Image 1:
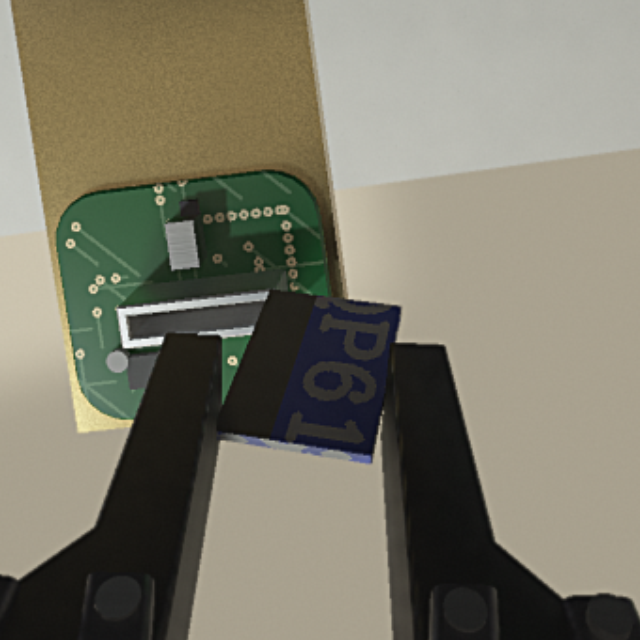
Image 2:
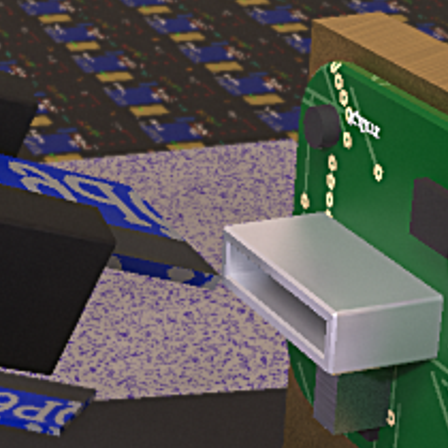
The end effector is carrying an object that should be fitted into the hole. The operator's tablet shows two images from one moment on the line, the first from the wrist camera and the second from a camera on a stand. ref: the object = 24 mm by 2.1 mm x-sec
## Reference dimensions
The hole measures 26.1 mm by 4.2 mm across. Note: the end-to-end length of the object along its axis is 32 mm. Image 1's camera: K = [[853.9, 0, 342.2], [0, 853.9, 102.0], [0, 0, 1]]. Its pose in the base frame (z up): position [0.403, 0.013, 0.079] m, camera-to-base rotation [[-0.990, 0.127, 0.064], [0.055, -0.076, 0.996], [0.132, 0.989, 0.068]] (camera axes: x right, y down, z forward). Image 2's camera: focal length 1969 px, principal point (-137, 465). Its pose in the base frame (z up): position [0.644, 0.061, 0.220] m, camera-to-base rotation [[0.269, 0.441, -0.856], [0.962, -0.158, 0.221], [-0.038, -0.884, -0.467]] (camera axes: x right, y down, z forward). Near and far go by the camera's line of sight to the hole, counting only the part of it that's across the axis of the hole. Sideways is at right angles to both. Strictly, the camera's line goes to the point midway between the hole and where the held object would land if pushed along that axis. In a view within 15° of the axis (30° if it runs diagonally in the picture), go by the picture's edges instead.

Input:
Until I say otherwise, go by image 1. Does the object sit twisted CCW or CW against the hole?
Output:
It sits twisted 10° CW.

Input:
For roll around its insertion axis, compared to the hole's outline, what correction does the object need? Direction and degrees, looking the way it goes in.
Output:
Counterclockwise 10°

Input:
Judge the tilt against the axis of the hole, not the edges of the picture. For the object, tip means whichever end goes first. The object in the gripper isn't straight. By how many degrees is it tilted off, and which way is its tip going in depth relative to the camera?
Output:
25°, tip toward the camera

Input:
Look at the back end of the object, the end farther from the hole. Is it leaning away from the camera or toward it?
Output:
Away

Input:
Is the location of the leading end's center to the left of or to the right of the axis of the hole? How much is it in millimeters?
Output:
right, 21.2 mm

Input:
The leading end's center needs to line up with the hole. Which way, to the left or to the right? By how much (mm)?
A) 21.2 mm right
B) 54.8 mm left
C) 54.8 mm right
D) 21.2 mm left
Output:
D

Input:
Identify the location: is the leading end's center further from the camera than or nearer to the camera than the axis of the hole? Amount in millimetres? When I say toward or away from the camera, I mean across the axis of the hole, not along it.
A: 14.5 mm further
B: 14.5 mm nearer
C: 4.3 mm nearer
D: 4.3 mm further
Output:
B

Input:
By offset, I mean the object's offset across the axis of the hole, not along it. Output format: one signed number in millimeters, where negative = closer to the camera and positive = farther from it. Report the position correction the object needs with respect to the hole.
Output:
14.5
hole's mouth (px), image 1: (198, 319)
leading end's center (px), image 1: (335, 301)
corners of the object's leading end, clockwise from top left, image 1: (270, 288), (402, 305), (402, 314), (270, 297)
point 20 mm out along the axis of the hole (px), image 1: (170, 360)
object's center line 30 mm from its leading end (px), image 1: (294, 436)
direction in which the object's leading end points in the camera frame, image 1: [0.20, -0.47, 0.86]
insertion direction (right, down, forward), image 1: [0.05, -0.08, 1.00]
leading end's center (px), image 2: (171, 236)
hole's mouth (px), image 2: (273, 297)
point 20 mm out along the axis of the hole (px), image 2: (118, 321)
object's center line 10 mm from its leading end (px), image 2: (114, 223)
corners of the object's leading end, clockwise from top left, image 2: (130, 185), (223, 276), (215, 290), (123, 198)
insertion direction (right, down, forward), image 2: [0.96, -0.16, 0.22]
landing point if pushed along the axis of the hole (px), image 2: (186, 234)
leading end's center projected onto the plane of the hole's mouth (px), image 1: (336, 297)

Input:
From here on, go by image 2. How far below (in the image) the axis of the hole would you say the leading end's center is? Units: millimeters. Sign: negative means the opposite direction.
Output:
-9.5

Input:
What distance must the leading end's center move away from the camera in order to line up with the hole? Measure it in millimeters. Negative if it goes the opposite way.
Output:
-23.8

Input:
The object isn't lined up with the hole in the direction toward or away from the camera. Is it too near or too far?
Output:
Too far
